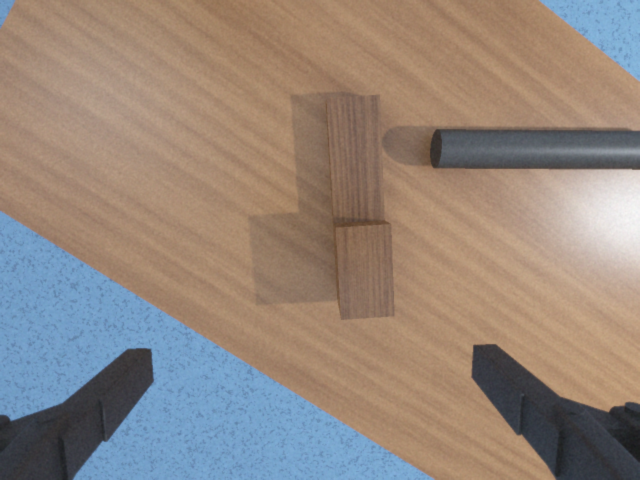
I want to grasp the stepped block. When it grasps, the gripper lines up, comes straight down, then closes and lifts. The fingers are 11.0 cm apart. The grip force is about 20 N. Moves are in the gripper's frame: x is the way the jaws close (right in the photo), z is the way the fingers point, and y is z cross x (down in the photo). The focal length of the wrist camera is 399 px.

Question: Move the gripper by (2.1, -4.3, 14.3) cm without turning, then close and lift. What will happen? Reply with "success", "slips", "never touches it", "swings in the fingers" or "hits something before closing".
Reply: success

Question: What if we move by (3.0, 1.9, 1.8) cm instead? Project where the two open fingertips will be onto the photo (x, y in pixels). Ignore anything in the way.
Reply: (250, 388) and (526, 384)

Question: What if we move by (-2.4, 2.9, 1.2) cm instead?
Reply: (109, 422) and (394, 418)

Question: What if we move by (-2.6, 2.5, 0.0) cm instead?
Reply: (82, 433) and (394, 428)

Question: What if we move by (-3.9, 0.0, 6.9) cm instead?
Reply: (130, 302) and (344, 300)

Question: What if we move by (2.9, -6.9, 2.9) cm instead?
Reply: (244, 162) and (524, 161)

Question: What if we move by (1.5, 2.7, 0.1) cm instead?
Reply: (200, 434) and (507, 429)

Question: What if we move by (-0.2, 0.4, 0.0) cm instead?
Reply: (148, 377) and (466, 372)

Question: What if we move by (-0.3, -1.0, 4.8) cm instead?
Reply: (186, 295) and (425, 293)
